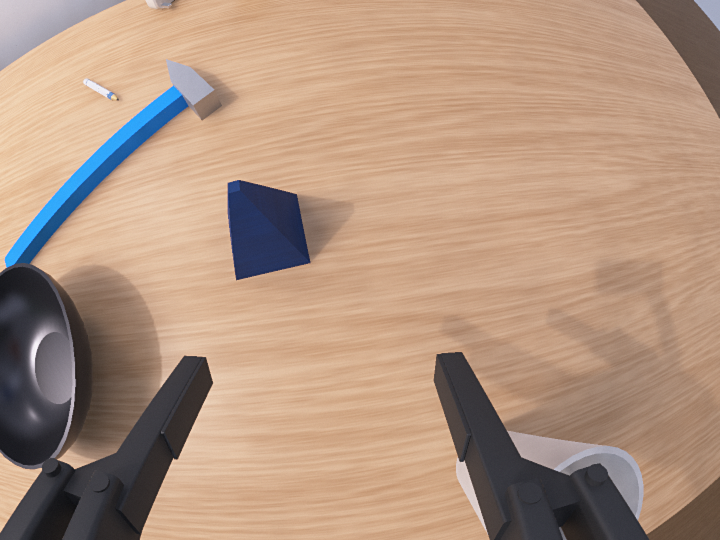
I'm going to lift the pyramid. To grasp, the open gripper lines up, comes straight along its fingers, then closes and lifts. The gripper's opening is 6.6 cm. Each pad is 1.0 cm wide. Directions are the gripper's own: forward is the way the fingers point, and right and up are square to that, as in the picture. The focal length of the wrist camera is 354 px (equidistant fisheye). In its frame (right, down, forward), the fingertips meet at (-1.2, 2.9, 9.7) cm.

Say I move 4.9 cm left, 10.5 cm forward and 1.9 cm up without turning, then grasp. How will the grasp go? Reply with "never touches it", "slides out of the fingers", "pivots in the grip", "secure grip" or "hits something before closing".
never touches it

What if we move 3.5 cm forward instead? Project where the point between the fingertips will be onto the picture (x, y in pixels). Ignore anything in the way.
(325, 314)

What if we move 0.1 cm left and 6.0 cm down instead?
(331, 491)
